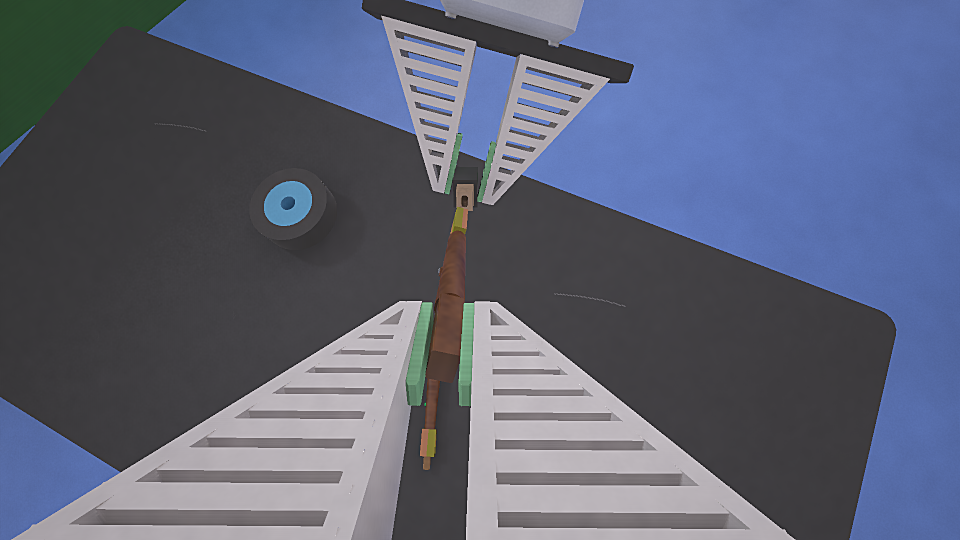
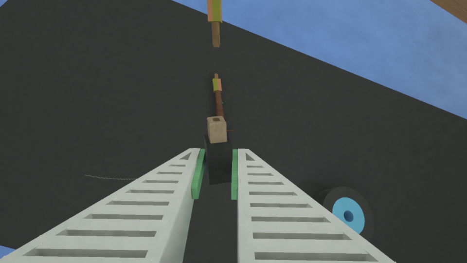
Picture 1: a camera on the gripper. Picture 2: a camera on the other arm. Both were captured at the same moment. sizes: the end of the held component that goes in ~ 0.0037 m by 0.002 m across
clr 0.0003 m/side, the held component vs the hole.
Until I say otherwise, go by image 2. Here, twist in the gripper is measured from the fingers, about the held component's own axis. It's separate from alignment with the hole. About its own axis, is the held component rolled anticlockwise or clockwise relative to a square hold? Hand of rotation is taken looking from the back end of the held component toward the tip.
Clockwise
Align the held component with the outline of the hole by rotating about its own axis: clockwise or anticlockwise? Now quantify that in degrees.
Anticlockwise, 15°
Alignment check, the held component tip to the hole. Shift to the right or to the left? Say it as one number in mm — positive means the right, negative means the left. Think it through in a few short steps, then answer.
Tip at [216, 47], hole at [216, 119]
Gap along the axis ≈ 24.4 mm
Pushed straight in, it lands at [219, 124]
Its miss has a component of 3.4 px to the right
Scale that way ≈ 2.87 px/mm
Offset = 3.4 / 2.87 = 1.2 mm
Final answer: -1.2
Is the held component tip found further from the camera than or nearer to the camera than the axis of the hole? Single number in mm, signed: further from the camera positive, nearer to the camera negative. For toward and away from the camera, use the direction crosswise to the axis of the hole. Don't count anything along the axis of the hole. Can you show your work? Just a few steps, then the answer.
Image 2: tip at [216, 47], hole at [216, 119]
Image 1: tip at [460, 211], hole at [464, 201]
Let g be the gap along the axis, d the offset away from image 2's camera, and s the offset to the right in image 2
s ≈ 1.2 mm
In image 2 it looks 21.2 mm out along the axis: 0.95 g + 0.32 d = 21.2
In image 1 it looks 3.1 mm out along the axis: 0.35 g + 0.93 d - 0.03 s = 3.1
Solving: g = 24.3 mm, d = -5.8 mm
Final answer: -5.8
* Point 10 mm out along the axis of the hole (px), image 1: [463, 212]
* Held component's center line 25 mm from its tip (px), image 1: [456, 248]
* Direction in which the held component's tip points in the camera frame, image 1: [0.00, -0.50, 0.87]
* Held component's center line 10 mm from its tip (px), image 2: [214, 8]
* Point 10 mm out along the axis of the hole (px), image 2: [214, 91]
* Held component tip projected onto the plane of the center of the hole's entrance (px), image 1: [463, 184]
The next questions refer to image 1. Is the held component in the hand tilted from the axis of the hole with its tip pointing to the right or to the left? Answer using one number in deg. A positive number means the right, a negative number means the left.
0
